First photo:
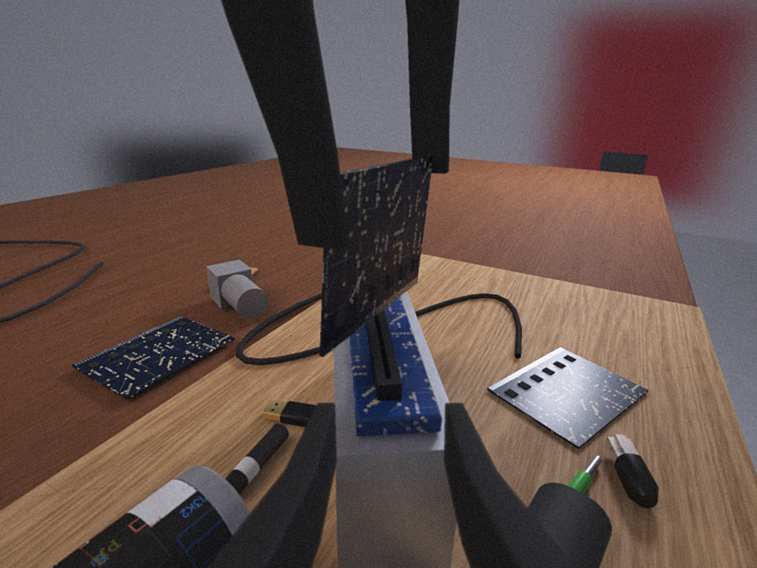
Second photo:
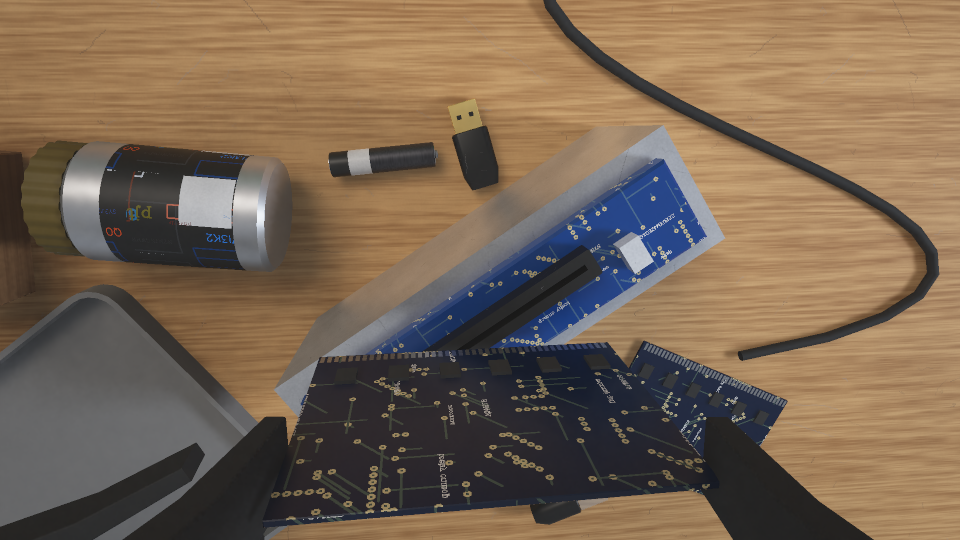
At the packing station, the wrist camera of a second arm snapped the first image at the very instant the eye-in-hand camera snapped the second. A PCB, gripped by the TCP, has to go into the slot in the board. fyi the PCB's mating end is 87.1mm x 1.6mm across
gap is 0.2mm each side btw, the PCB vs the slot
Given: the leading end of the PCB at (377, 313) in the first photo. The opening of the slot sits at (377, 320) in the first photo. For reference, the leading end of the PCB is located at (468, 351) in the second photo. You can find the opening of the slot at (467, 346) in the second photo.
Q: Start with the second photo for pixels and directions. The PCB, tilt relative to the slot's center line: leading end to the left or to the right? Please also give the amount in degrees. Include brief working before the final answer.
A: Leading end at (468, 351)
50 mm back along its center line: (491, 453)
If it were straight, that would be at (483, 443)
The difference has a component of 6.4 px to the right
At about 4.67 px/mm, that's 6.4 / 4.67 = 1.4 mm
Its back end leans asin(1.4 / 50) = 2° that way, so its leading end points to the left
So: Left, 2°

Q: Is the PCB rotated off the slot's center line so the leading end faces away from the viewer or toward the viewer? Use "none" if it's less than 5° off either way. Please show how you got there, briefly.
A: If it were straight, the PCB would be seen about 23° from end-on
It's seen about 26° from end-on
Its back end leans 26 - 23 = 3° away from the viewer, so its leading end points toward the viewer
So: none

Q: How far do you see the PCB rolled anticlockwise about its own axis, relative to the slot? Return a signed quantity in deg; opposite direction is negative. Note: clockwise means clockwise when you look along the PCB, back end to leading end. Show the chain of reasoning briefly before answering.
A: Across its leading end, its midline runs from (327, 358) to (600, 344)
Matched to the slot, that would run from (356, 425) to (583, 274)
So it's rolled about 34° clockwise
So: -34
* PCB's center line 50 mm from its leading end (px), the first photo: (387, 202)
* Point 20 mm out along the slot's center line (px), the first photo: (378, 279)
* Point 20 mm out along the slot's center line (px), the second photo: (472, 374)
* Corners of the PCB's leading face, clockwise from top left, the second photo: (327, 356), (600, 342), (600, 346), (327, 361)
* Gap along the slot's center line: 3.8 mm
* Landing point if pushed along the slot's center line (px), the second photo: (467, 346)
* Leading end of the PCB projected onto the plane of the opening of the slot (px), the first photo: (377, 320)

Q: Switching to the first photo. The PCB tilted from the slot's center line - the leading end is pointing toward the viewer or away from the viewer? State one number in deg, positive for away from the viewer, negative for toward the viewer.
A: 0

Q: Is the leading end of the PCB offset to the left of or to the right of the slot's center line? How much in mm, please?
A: 0.0 mm
